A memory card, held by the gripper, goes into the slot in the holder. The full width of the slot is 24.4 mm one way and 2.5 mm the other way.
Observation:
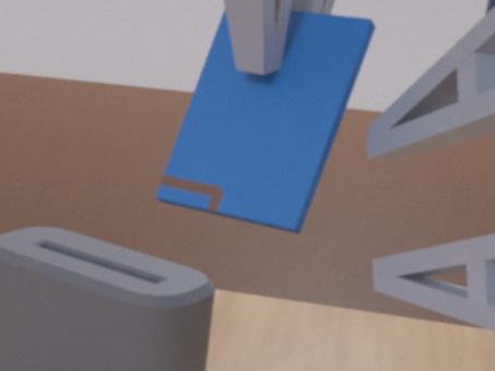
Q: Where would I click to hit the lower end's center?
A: (224, 215)
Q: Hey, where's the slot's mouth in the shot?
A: (97, 260)
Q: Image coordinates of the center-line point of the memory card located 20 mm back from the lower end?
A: (271, 89)
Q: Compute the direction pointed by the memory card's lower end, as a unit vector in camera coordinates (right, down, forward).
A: [-0.35, 0.94, -0.03]
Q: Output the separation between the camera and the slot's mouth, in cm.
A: 16.5 cm
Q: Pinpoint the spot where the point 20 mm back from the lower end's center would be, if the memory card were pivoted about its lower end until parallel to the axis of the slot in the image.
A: (240, 75)
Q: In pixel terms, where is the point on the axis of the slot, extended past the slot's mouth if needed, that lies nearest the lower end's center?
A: (102, 188)
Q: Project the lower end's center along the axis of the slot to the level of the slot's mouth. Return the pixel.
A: (215, 291)
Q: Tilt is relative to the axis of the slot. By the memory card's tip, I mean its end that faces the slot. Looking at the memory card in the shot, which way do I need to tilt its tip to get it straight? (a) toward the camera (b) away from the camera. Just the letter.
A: b
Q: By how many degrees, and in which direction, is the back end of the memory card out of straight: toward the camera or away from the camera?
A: 27°, away from the camera
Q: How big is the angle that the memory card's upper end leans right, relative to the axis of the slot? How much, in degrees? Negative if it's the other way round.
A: 15
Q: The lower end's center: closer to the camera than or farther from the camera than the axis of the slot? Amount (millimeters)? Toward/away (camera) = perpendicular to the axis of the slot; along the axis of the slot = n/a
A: 9.5 mm closer
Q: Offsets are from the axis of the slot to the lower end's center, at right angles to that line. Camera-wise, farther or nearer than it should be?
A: Nearer
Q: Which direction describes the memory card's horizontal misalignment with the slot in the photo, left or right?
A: Right
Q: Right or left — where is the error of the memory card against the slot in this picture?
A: Right
